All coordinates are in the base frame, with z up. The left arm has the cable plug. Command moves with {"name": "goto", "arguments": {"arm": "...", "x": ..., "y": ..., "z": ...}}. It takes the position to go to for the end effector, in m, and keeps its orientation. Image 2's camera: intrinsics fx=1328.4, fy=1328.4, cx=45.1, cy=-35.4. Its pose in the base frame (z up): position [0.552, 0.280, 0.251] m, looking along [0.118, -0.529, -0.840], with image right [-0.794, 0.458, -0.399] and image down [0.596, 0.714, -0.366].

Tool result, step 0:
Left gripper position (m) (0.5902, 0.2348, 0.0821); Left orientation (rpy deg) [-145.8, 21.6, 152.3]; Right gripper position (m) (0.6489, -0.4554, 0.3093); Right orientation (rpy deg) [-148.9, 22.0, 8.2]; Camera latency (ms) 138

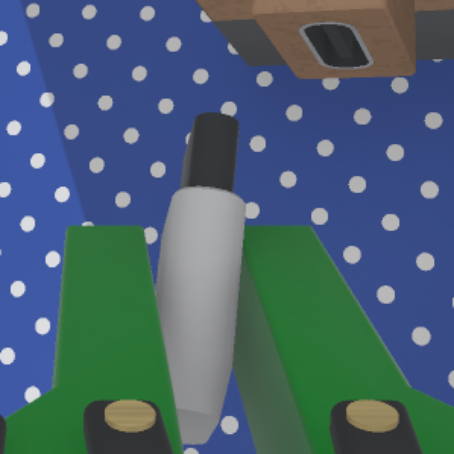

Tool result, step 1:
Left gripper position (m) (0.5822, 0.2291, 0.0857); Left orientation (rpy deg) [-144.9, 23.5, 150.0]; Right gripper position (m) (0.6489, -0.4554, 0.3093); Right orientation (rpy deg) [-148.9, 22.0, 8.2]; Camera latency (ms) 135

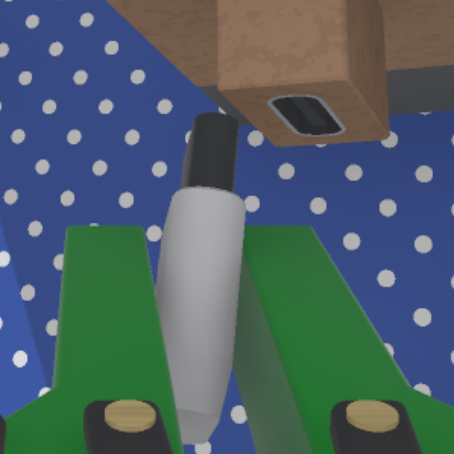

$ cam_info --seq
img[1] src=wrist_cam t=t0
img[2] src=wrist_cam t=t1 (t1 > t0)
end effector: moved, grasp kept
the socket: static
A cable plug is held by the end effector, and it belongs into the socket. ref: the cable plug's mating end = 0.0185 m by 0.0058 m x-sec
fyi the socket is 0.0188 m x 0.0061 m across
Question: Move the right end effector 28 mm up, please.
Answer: {"name": "goto", "arguments": {"arm": "right", "x": 0.6489, "y": -0.4554, "z": 0.3373}}
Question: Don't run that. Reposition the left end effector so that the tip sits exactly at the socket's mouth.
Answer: {"name": "goto", "arguments": {"arm": "left", "x": 0.5701, "y": 0.2319, "z": 0.0797}}
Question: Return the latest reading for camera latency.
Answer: 135 ms
